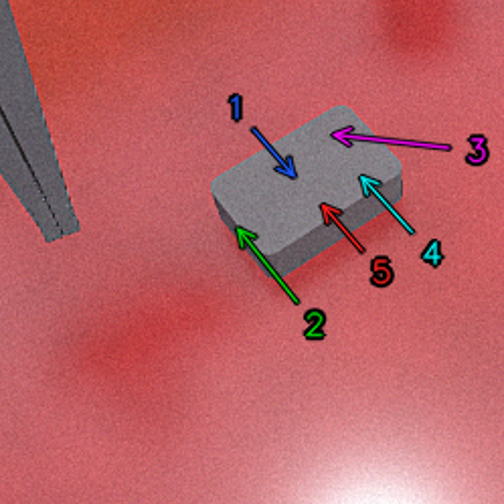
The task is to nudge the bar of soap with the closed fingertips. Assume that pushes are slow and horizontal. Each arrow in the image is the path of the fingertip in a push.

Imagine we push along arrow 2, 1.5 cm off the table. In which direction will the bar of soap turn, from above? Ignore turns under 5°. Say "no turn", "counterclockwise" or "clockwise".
clockwise
